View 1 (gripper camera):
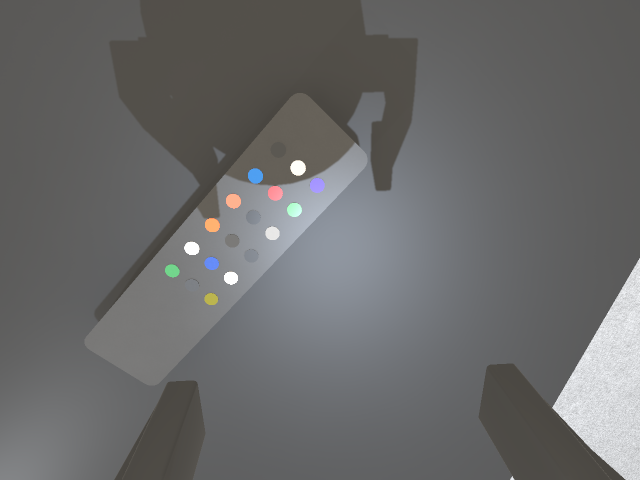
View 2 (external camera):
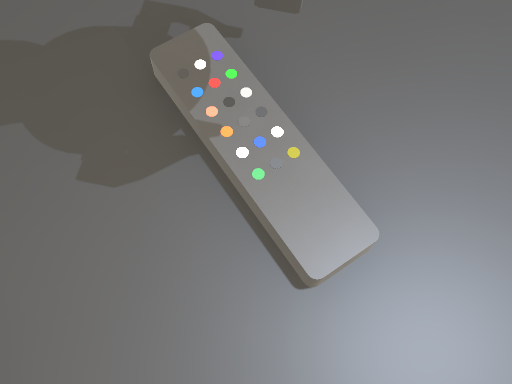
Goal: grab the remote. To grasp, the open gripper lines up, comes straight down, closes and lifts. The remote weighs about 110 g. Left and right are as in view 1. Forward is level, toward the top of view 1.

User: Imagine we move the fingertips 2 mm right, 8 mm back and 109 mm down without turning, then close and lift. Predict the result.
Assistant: A finger hits the remote on the way in.

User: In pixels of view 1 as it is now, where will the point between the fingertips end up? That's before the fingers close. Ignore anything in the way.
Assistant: (324, 265)

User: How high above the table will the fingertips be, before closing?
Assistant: 4 mm
